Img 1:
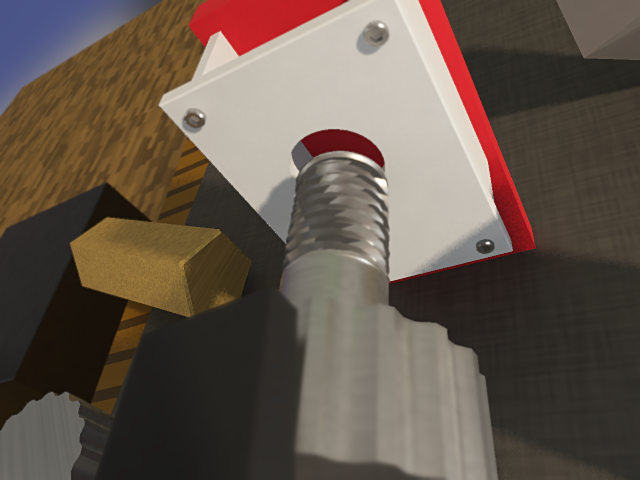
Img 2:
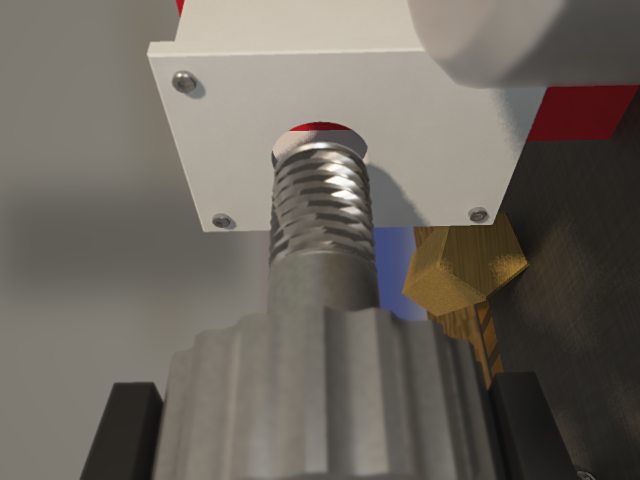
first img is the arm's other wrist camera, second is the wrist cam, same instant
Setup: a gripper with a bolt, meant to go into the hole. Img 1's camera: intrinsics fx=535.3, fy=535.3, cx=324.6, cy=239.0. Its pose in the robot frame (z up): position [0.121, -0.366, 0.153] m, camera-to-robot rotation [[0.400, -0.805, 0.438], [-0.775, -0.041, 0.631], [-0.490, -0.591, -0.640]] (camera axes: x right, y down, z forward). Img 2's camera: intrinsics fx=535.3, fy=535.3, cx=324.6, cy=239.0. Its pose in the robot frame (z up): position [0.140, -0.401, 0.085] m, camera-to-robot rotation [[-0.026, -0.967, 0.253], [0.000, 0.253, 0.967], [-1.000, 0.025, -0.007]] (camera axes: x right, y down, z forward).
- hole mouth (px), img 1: (336, 167)
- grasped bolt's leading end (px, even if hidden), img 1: (342, 184)
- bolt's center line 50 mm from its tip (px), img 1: (324, 413)
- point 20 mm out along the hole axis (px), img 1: (329, 236)
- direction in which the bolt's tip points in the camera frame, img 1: [0.08, -0.76, 0.65]
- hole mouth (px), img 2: (320, 159)
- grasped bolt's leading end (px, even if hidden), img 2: (320, 174)
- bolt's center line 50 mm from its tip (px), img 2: (325, 413)
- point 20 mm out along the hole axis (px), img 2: (322, 232)
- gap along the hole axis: 6.2 mm
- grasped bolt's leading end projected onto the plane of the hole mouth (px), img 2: (320, 153)
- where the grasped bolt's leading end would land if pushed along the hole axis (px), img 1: (344, 164)
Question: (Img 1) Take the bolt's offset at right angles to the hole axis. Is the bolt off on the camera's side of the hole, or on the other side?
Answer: the camera's side
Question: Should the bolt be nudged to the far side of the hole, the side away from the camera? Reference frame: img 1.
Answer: Yes
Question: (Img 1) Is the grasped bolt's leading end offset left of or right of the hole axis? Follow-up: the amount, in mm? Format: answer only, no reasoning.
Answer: right, 1.6 mm
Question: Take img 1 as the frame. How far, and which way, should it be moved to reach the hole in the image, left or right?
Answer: 1.6 mm left
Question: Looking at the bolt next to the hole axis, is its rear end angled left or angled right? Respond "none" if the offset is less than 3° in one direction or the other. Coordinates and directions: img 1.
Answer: none
